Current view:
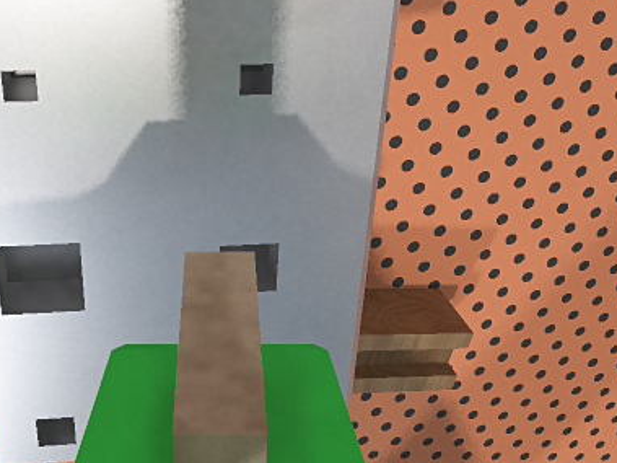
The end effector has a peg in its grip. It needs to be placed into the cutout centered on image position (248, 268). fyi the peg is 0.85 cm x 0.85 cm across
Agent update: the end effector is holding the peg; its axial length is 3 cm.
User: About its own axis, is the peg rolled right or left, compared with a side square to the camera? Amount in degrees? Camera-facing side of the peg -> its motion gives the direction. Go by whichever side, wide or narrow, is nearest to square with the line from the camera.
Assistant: 0 deg
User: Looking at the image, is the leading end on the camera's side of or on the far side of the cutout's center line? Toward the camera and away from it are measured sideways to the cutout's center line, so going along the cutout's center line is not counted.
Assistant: Camera's side
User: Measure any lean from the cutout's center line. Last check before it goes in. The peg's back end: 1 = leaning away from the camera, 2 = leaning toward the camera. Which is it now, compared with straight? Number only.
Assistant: 2
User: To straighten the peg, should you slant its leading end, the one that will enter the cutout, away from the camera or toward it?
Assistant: toward
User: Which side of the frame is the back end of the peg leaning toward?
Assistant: Left
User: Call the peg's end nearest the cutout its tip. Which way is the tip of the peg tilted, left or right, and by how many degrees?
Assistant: Right, 6 degrees
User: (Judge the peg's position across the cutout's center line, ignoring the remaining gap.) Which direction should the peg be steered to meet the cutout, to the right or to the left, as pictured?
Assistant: It should be steered to the right.
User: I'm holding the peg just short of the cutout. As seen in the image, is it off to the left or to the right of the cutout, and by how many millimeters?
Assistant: To the left, 4.4 mm
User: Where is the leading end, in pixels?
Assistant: (219, 281)
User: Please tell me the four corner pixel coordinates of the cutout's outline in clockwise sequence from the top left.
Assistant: (220, 246), (279, 243), (276, 290), (219, 294)
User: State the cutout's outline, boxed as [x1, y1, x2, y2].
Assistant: [219, 243, 279, 294]
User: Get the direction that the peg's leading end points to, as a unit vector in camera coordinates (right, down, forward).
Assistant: [0.00, -0.42, 0.91]
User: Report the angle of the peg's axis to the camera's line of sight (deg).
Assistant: 34 deg
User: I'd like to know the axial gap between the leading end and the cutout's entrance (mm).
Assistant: 27.2 mm
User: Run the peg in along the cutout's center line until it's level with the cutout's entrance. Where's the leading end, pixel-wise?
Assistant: (200, 172)
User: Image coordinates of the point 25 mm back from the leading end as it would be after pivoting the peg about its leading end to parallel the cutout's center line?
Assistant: (247, 436)
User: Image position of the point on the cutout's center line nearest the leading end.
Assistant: (276, 388)
